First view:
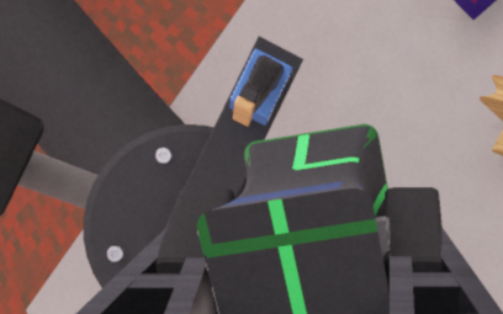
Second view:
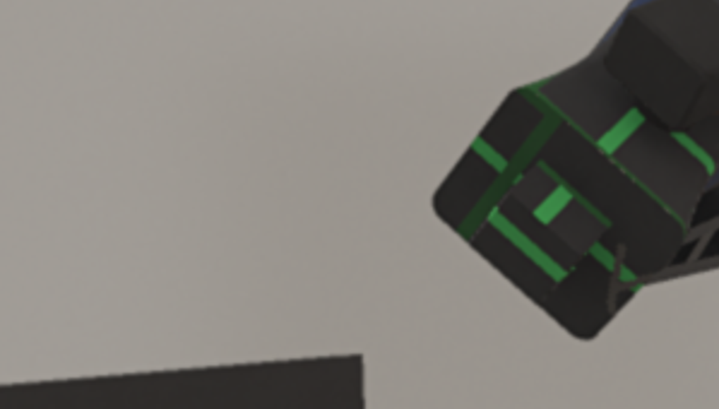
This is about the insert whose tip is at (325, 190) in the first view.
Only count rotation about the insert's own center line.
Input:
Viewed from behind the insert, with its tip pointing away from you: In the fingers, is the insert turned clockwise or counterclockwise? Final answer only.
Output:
Counterclockwise
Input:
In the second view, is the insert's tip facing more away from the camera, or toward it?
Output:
Toward
